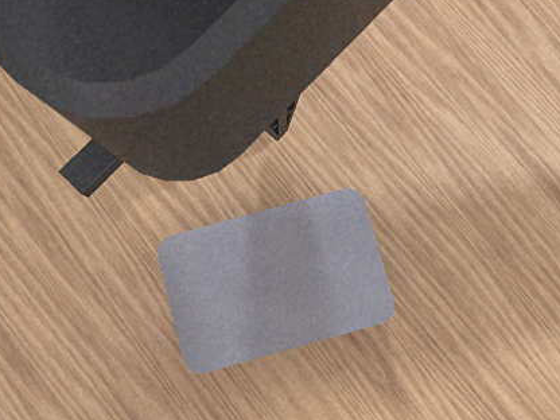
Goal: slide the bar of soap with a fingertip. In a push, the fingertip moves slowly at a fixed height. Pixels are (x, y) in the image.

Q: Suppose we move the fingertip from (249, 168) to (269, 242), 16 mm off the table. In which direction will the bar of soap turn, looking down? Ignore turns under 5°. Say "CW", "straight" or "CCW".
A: straight
